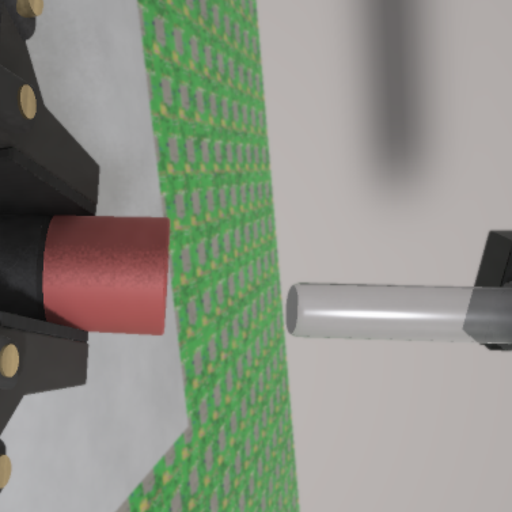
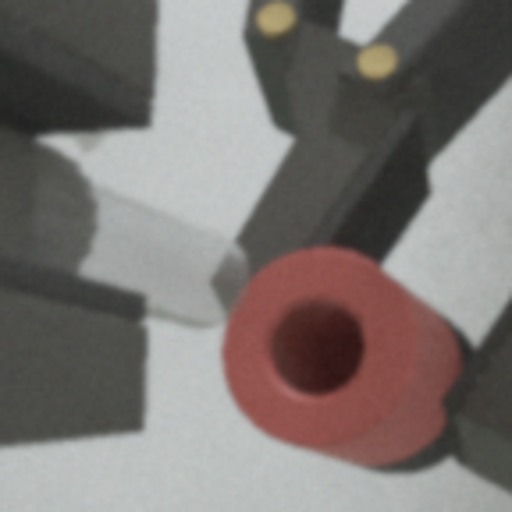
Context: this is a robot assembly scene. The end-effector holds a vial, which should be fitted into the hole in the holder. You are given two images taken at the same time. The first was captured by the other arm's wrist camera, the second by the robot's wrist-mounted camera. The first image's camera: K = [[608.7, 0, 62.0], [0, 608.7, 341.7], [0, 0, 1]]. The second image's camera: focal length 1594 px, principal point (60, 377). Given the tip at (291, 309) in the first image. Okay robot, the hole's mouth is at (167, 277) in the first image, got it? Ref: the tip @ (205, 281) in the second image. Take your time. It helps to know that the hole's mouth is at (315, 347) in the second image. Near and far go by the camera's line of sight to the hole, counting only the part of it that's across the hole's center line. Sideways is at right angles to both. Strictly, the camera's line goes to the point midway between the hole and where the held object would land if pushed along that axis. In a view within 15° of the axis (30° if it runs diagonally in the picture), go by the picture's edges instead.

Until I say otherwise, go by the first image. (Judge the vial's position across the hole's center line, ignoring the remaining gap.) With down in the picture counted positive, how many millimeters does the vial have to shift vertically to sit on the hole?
-5.1 mm
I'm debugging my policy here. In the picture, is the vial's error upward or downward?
Downward
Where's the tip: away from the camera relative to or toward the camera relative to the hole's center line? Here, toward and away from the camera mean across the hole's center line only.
Toward
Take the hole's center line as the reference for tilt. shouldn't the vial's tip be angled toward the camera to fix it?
no
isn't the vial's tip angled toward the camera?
yes
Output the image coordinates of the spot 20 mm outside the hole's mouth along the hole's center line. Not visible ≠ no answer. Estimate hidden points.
(278, 281)
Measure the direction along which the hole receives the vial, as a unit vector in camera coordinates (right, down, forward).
[-0.98, -0.05, 0.18]
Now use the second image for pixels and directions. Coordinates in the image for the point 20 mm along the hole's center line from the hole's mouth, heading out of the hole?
(253, 315)
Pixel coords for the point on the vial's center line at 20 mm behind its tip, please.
(118, 252)
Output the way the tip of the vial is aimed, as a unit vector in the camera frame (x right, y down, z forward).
[0.45, 0.07, 0.89]
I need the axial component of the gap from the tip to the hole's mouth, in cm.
2.24
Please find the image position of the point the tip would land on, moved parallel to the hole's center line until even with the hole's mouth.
(279, 320)
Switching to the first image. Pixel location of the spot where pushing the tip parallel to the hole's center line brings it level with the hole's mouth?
(165, 304)
